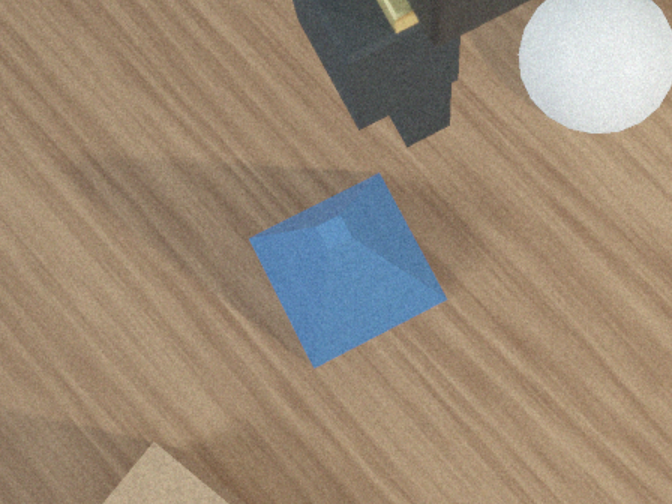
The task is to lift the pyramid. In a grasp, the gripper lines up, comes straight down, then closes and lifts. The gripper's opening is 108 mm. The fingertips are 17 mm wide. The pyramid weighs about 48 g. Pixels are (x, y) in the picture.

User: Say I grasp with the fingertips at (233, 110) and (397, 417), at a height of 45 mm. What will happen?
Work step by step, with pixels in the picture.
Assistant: Way in: clear.
The fingers overlap it by 8 mm from their tips.
Width at the pads: 13 mm
Once gripped, the pads press on it about 20° from head-on.
Weight: about 48 g
Center of mass: (343, 259), 5 mm horizontally from the middle of where it's gripped
The pads can hold that.
Answer: It's held firmly, and lifts cleanly.
